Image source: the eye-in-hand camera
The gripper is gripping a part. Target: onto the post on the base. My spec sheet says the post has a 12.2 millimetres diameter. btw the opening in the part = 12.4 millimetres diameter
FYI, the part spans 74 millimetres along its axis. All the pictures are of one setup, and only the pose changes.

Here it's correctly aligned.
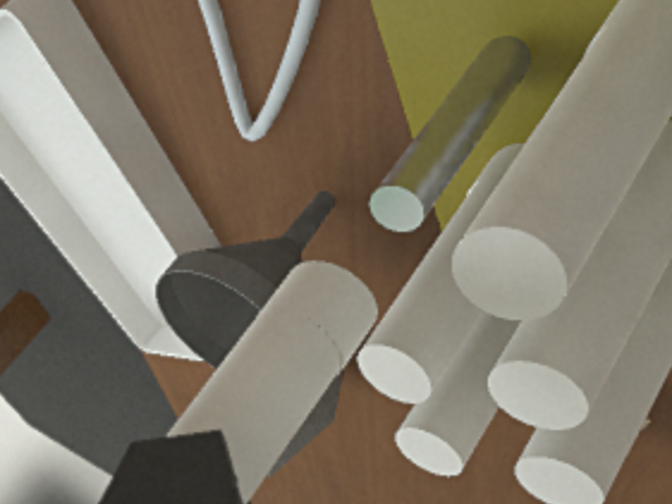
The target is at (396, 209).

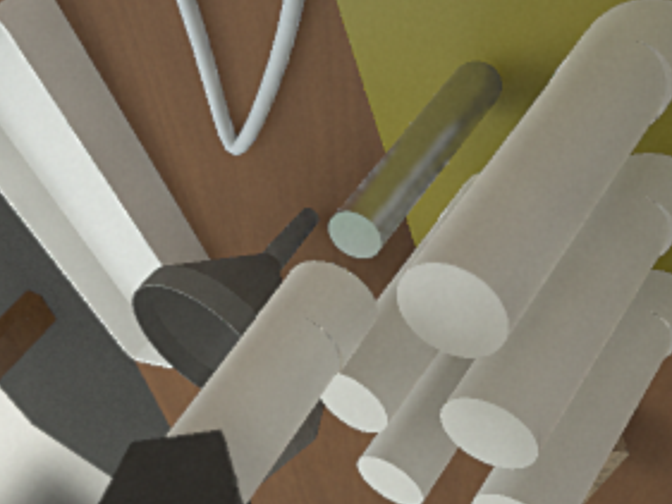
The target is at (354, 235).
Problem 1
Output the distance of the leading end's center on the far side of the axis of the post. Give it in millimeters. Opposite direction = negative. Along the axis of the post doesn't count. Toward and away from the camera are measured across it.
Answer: 1
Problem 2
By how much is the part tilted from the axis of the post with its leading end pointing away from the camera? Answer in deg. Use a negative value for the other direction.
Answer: -0.1
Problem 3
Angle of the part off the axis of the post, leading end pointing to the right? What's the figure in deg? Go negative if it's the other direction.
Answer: -2.1

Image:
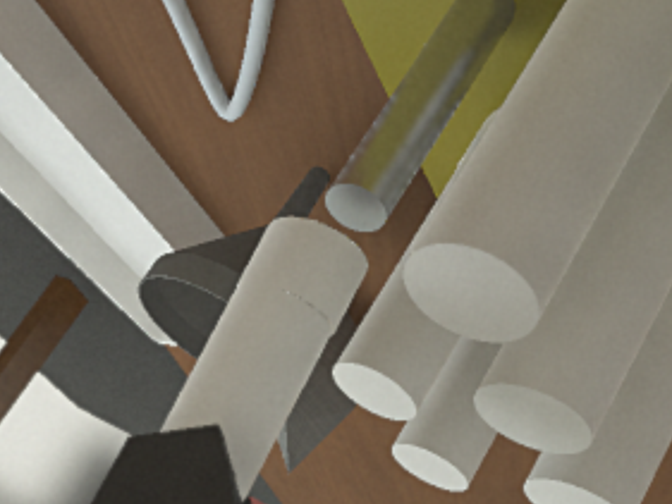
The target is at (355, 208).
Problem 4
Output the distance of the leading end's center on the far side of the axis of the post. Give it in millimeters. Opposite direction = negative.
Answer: 1
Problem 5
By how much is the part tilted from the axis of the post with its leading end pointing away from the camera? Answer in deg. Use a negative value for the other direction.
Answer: -8.0
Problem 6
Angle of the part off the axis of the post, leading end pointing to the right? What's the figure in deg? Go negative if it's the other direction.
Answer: -5.2

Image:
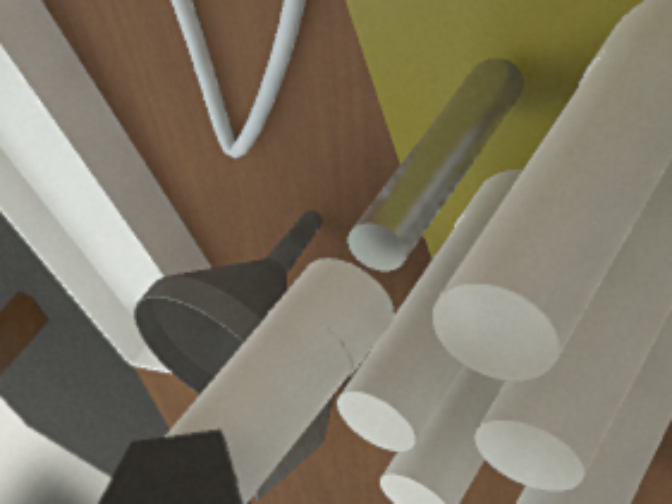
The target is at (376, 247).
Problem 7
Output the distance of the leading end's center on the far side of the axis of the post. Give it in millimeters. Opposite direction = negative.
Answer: 2
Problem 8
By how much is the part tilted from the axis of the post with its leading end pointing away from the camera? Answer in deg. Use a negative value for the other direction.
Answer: -4.3
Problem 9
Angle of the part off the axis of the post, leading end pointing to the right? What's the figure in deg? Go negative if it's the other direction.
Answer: 3.2

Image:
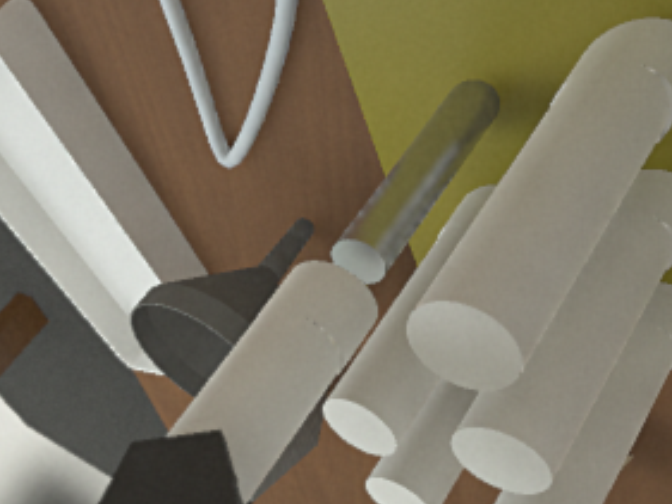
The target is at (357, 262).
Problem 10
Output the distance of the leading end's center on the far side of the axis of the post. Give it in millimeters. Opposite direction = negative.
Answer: 0
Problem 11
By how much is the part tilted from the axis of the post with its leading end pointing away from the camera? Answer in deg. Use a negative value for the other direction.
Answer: -0.1
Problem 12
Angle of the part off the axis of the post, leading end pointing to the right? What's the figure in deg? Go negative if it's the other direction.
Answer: 0.0

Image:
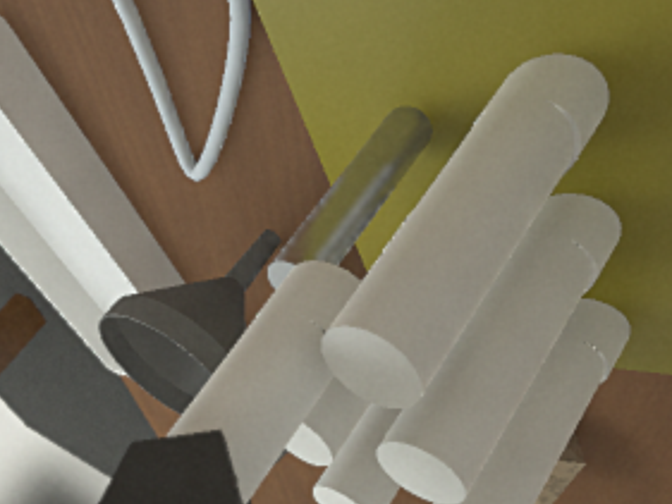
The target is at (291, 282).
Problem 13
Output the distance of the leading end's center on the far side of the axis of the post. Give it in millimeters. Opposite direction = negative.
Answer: -7
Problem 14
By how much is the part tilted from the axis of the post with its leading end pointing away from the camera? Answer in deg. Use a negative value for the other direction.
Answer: 0.2
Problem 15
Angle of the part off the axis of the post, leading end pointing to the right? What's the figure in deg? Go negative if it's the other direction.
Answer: -0.2

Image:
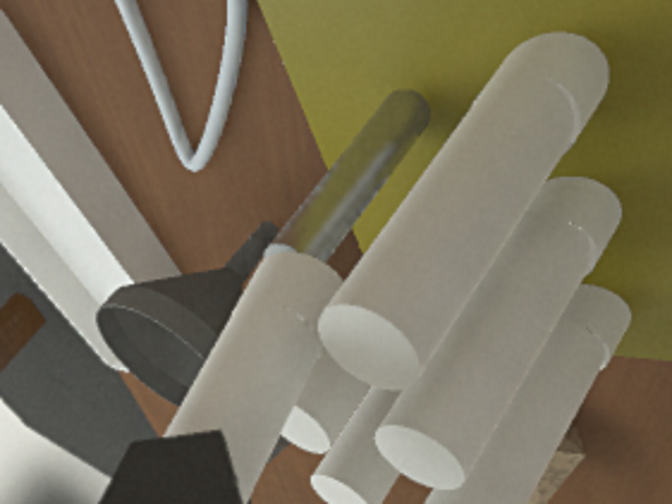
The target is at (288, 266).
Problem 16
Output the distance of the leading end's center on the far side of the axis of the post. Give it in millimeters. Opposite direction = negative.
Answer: -3
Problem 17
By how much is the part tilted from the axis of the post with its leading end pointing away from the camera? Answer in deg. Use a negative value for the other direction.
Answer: 3.4
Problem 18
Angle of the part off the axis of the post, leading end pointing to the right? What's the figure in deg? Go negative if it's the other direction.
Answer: -7.6

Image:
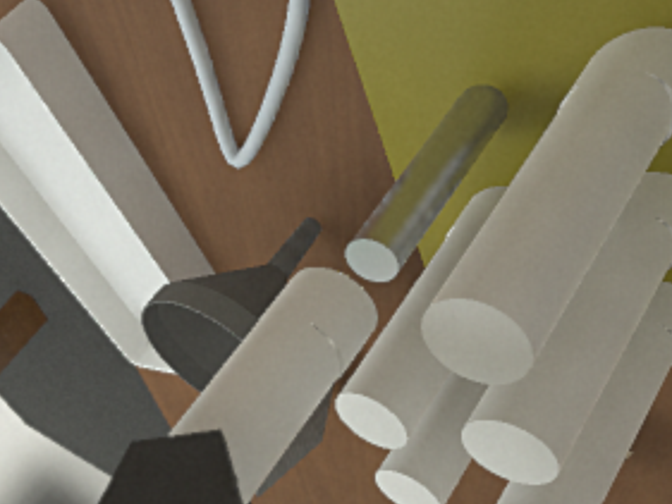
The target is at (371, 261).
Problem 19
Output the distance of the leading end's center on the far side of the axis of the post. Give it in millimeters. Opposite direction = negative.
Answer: -2
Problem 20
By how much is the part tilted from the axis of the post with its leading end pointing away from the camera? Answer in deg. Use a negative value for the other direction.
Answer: 1.9
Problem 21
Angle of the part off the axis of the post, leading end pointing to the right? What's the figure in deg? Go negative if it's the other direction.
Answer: 0.9
